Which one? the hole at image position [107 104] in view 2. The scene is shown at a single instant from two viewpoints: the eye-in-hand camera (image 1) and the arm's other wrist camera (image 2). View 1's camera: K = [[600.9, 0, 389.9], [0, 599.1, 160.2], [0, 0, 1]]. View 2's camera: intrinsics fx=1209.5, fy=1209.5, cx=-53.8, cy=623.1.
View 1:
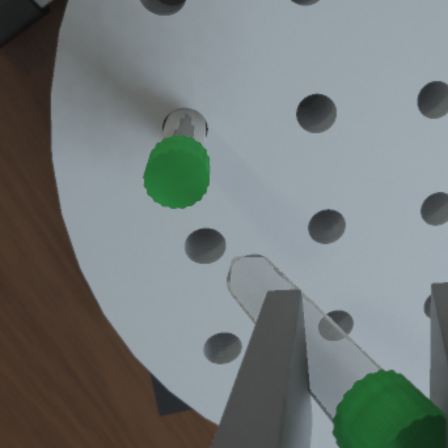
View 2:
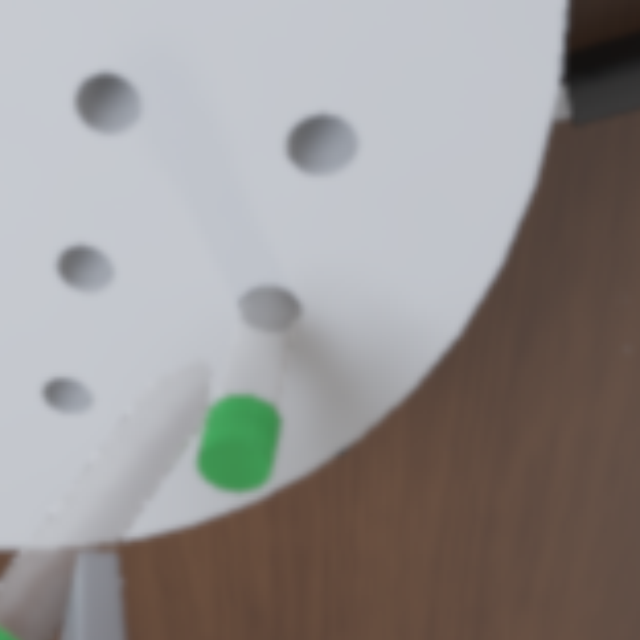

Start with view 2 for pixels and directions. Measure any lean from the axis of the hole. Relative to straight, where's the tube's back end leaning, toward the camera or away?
It's leaning away from the camera.

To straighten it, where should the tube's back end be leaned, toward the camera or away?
It should be leaned toward the camera.
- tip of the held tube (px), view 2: (203, 366)

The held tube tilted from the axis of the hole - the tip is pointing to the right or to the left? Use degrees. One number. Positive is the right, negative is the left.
17

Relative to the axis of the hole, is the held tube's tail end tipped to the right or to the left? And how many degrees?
left, 17°
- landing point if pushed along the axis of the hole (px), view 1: (232, 196)
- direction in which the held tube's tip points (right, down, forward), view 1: [-0.53, -0.22, 0.82]
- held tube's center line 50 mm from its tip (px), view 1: (371, 409)
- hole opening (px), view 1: (327, 226)
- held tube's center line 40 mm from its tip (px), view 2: (44, 583)
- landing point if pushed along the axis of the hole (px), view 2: (244, 205)
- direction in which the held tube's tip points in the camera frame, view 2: [0.56, -0.73, 0.40]

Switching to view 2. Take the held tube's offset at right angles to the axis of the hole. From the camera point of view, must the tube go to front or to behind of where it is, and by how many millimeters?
To front, 10 mm

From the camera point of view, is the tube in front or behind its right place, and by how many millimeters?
Behind, 10 mm

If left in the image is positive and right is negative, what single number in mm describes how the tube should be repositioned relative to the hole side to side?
+23 mm

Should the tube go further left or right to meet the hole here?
left
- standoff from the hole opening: 33 mm
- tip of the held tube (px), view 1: (236, 261)

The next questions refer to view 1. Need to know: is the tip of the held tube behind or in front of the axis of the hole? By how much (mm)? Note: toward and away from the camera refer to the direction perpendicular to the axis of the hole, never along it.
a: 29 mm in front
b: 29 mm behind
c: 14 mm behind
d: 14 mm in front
d

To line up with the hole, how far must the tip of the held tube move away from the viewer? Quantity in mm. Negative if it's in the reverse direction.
14

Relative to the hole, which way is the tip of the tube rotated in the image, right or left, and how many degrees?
Left, 17 degrees

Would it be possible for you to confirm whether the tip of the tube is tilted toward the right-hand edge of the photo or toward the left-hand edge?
It is tilted toward the left-hand edge.
